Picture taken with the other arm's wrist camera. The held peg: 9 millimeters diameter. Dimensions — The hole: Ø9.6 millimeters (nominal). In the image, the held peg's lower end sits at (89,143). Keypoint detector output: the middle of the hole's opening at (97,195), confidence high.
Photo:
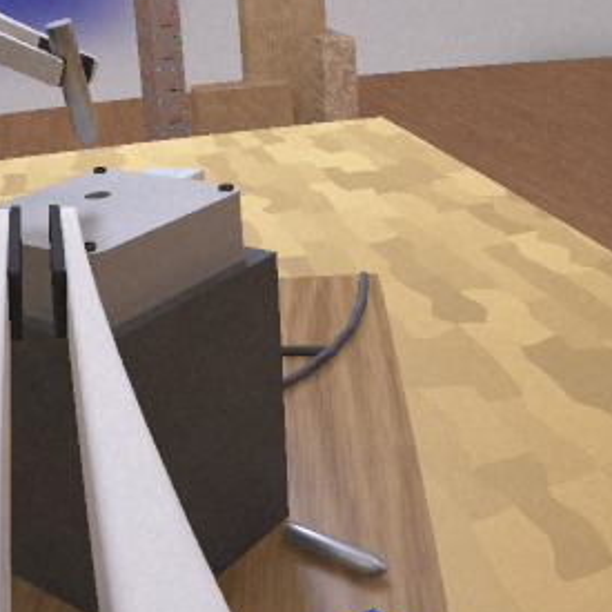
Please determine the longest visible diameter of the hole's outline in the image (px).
27 px

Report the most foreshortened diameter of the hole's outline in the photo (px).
7 px

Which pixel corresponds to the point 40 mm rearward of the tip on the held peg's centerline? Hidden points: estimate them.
(61,34)

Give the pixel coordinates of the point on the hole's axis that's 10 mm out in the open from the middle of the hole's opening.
(94,167)

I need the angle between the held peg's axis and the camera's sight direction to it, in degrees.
70°

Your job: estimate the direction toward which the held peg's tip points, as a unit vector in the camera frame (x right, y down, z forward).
[0.20, 0.86, 0.46]

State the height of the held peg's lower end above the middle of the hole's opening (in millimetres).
18.7 mm

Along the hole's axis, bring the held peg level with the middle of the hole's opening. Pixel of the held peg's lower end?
(95,195)

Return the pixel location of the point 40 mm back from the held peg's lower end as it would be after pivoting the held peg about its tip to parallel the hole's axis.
(77,28)

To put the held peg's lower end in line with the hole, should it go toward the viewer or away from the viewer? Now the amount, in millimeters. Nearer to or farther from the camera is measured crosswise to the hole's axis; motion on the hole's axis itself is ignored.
Unclear from this view: probably between 3.0 mm toward and 9.0 mm away. I'd look again from closer, or from another side.

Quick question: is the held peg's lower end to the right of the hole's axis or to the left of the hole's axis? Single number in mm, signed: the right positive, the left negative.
-0.8

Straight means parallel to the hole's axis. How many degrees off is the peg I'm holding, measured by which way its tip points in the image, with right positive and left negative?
8°

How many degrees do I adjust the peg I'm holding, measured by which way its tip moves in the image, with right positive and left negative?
-8°
